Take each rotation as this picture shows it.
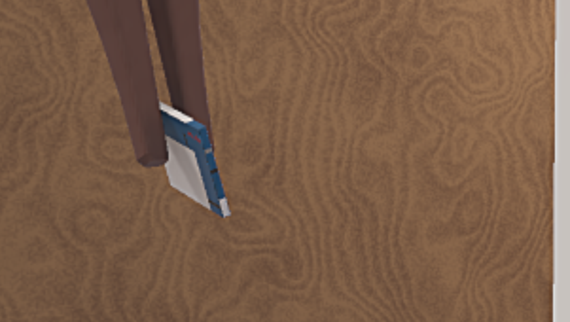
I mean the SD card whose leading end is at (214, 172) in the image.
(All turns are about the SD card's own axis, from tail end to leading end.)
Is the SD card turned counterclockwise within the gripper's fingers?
Yes
